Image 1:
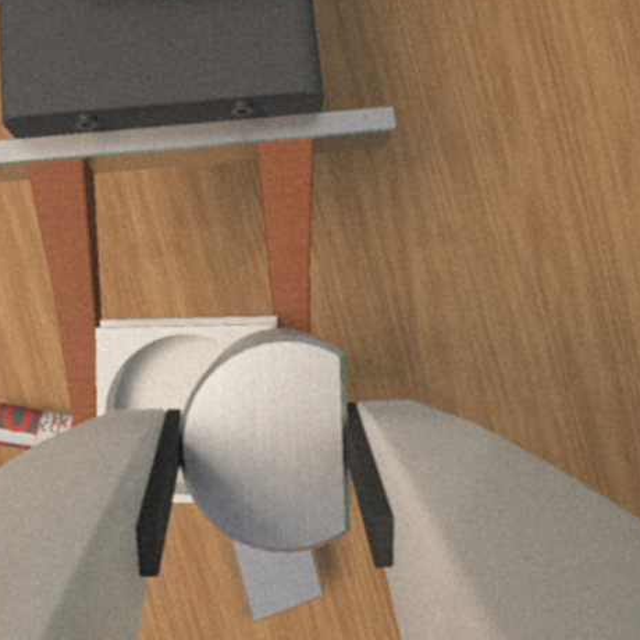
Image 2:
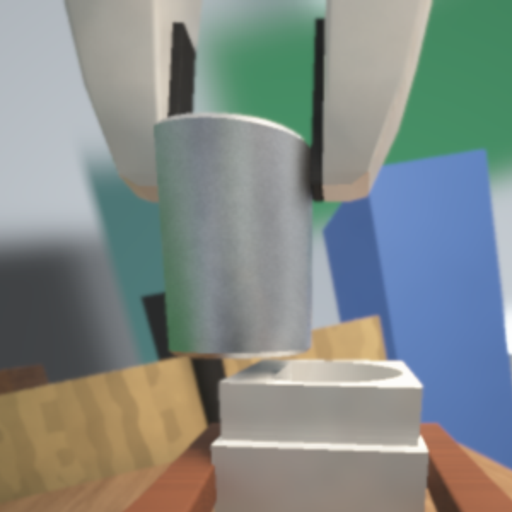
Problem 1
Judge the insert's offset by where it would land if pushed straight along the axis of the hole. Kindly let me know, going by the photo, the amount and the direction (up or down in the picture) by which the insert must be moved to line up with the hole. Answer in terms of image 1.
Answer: Down, 1.7 mm
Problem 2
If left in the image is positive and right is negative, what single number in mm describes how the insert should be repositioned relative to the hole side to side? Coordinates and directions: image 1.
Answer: +18.8 mm
